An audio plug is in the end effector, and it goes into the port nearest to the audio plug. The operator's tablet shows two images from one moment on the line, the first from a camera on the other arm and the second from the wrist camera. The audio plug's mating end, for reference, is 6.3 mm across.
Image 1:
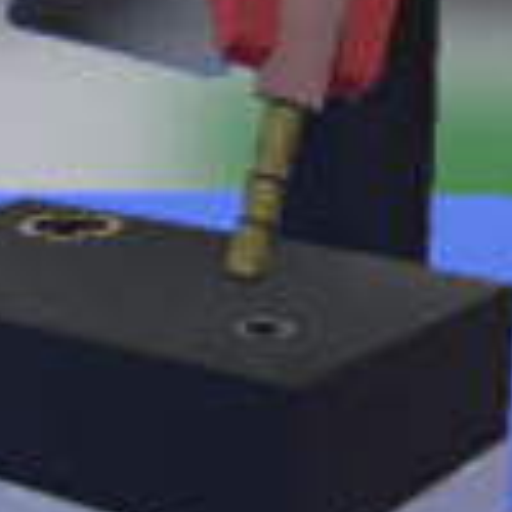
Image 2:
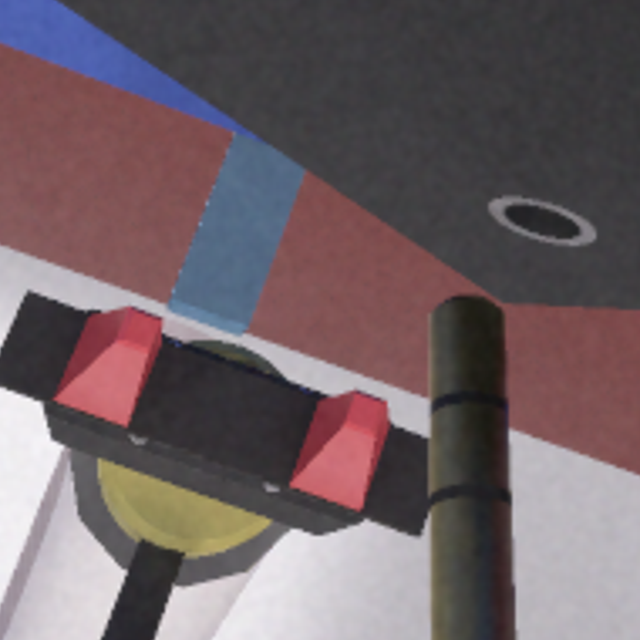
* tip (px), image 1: [242, 279]
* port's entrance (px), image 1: [264, 328]
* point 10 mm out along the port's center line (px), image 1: [265, 270]
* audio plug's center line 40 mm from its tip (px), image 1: [300, 44]
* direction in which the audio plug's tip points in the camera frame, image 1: [-0.24, 0.96, 0.15]
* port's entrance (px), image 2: [542, 221]
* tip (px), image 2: [467, 306]
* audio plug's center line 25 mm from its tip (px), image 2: [472, 610]
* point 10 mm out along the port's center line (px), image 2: [511, 330]
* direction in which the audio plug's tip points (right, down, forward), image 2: [-0.02, -0.81, 0.59]
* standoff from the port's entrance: 9 mm
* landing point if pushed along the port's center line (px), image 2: [495, 211]
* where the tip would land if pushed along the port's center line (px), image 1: [241, 331]

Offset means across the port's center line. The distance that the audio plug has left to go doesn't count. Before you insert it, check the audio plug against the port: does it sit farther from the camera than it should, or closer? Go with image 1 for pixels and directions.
Closer

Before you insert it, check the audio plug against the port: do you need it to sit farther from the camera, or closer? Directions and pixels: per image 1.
Farther

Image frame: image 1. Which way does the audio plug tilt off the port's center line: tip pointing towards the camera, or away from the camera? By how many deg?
towards, 15°
